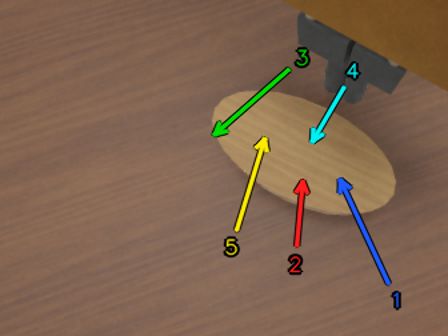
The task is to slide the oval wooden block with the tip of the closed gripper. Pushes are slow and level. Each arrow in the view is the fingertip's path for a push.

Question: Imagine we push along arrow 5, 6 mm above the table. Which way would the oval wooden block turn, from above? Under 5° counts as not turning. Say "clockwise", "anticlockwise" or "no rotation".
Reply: clockwise
